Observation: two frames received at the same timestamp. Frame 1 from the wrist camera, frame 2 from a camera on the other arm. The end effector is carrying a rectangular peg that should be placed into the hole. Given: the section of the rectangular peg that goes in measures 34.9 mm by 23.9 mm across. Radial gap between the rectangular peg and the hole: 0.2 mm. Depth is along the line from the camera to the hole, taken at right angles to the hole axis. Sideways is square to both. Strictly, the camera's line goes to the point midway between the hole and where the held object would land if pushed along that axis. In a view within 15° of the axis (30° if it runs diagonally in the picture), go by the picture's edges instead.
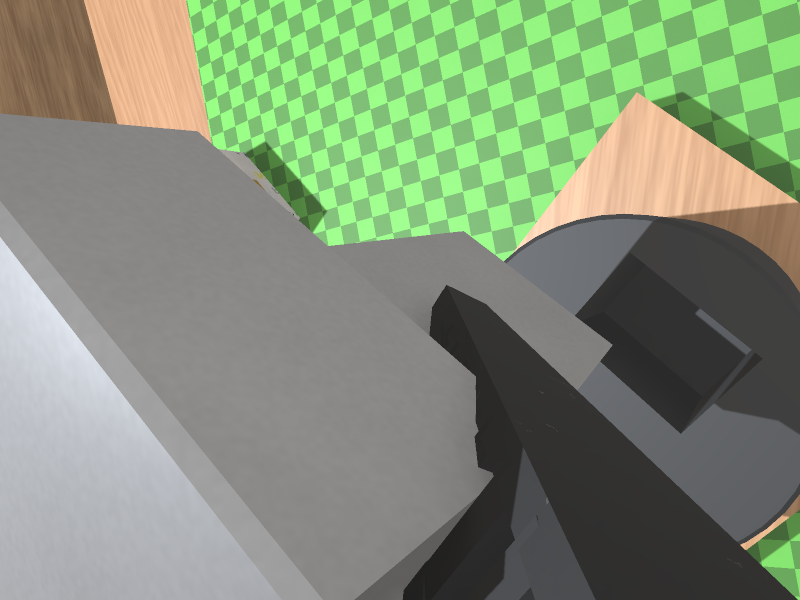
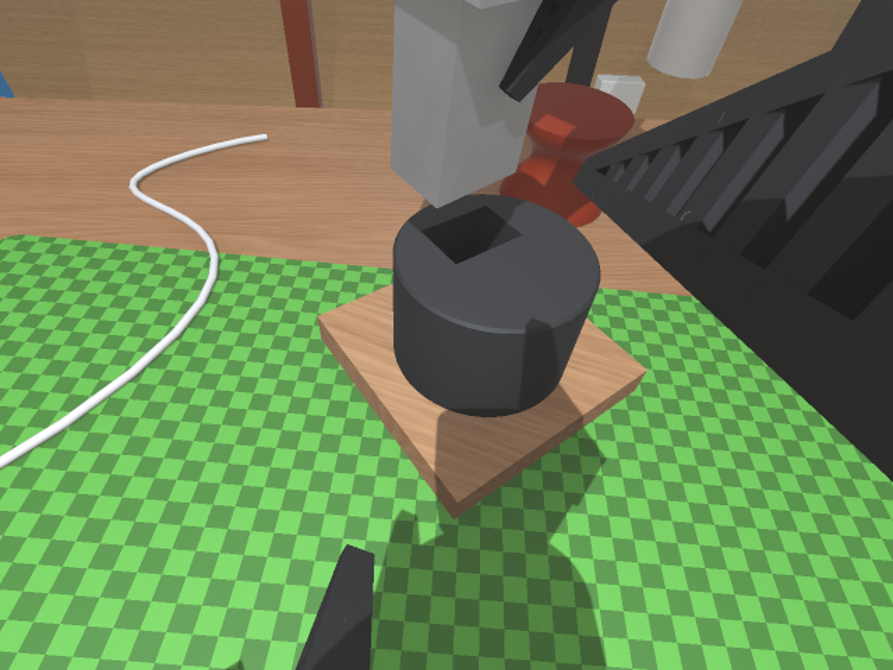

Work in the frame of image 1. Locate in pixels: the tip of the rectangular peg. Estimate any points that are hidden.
(503, 332)

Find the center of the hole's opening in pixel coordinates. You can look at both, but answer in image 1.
(655, 342)

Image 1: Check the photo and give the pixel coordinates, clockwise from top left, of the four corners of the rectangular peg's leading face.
(468, 239), (605, 344), (539, 428), (419, 323)

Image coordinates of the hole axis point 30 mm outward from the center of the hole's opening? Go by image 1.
(624, 366)

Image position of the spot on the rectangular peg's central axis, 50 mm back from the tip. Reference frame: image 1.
(330, 406)

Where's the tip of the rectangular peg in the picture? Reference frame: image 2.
(453, 173)

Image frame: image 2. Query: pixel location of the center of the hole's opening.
(472, 233)

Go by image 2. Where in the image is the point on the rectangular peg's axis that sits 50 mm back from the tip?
(477, 7)

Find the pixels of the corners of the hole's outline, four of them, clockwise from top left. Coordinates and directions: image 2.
(420, 231), (486, 205), (522, 235), (455, 264)

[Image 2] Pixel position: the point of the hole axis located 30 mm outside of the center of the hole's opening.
(481, 168)

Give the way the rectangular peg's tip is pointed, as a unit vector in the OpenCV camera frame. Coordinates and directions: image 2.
[-0.11, 0.60, 0.79]

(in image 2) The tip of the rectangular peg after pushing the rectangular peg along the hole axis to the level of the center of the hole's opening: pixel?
(445, 261)

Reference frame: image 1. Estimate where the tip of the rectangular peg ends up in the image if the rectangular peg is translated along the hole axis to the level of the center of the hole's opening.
(565, 311)

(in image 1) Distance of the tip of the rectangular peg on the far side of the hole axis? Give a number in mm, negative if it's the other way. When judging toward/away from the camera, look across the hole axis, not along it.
14.6

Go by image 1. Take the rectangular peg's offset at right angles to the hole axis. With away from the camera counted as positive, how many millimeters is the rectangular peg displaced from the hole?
14.6 mm

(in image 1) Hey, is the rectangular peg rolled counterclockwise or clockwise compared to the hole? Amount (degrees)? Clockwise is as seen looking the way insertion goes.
counterclockwise, 4.4°

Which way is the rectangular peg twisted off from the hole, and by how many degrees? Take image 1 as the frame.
Counterclockwise, 4.4°

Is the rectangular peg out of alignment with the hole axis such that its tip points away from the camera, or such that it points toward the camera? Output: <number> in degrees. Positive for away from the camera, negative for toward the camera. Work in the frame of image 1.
-4.1

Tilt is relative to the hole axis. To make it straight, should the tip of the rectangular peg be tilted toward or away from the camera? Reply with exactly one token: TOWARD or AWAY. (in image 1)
AWAY

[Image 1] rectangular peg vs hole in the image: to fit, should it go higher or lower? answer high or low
low

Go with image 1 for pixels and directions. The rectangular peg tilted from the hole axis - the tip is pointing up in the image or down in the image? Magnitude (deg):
up, 1.1°

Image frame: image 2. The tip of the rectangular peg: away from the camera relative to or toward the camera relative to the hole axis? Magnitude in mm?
toward, 19.5 mm

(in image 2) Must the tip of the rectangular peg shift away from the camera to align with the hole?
yes

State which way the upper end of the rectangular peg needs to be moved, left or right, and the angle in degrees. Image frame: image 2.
Left, 2.5 degrees
